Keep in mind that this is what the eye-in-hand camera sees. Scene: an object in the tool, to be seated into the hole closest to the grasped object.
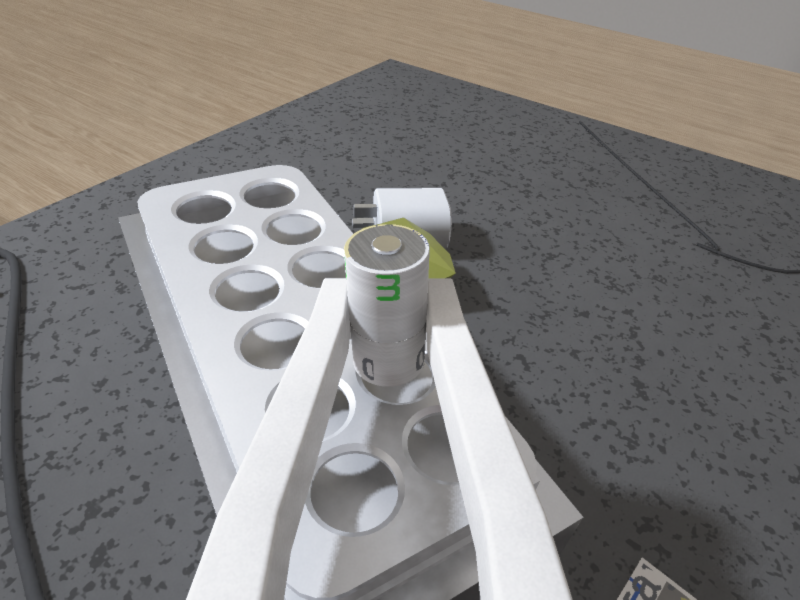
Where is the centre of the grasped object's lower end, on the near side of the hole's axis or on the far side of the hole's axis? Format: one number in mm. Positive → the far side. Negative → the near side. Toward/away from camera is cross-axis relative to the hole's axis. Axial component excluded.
-0.4
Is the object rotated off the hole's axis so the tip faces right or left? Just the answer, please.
Right
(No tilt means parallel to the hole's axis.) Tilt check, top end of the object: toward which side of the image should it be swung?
Right
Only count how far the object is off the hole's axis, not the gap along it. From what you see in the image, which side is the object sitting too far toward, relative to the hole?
The left
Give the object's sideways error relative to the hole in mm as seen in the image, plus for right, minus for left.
-3.4 mm
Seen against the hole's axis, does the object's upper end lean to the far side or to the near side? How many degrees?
Far side, 1°
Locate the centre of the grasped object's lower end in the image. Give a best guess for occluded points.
[389, 359]
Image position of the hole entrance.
[397, 371]
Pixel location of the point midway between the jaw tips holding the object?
[388, 298]
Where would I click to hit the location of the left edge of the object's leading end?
[353, 358]
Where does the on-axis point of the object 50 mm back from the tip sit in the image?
[386, 246]
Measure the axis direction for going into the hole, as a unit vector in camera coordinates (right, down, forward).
[-0.07, 0.74, 0.67]
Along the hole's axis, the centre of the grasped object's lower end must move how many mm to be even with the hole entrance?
6.2 mm
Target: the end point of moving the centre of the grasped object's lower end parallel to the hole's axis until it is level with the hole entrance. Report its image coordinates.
[388, 371]
